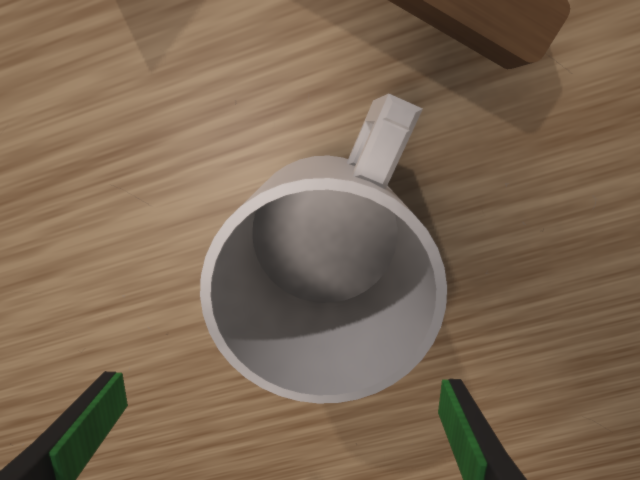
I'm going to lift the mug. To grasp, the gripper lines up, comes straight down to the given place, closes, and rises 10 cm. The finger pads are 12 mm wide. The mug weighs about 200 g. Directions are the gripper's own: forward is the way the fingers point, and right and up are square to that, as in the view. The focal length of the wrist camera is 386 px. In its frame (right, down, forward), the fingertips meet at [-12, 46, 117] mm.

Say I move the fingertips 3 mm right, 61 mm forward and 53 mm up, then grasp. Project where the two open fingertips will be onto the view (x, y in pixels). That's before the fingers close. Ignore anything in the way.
[190, 184] and [420, 187]

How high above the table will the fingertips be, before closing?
36 mm

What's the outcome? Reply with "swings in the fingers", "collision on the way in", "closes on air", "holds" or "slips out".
holds
